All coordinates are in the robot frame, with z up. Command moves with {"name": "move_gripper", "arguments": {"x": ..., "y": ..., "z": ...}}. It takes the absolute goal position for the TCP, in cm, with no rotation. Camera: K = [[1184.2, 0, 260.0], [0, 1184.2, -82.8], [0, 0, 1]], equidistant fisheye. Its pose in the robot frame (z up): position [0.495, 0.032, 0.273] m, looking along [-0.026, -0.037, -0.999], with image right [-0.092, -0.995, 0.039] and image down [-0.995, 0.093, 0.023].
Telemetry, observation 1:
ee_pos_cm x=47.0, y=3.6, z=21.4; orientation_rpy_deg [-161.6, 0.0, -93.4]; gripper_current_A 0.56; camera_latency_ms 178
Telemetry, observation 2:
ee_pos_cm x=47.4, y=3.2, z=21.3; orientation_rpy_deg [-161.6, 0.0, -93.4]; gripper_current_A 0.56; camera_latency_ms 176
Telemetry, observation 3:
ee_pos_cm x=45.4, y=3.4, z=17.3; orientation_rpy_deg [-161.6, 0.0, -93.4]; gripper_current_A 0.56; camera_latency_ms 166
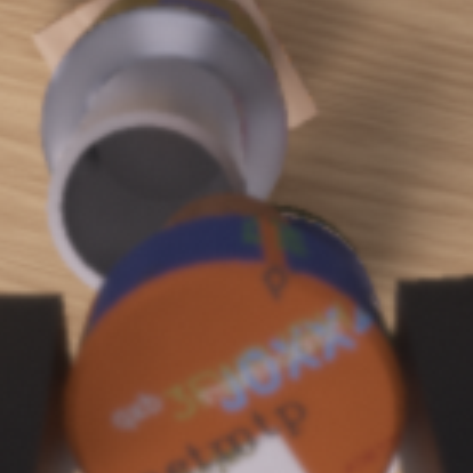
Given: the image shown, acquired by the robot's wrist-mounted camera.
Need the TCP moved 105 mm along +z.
{"name": "move_gripper", "arguments": {"x": 45.4, "y": 3.4, "z": 27.8}}
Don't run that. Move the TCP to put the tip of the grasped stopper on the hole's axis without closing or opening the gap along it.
{"name": "move_gripper", "arguments": {"x": 46.1, "y": 4.3, "z": 17.3}}
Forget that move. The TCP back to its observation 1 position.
{"name": "move_gripper", "arguments": {"x": 47.0, "y": 3.6, "z": 21.4}}
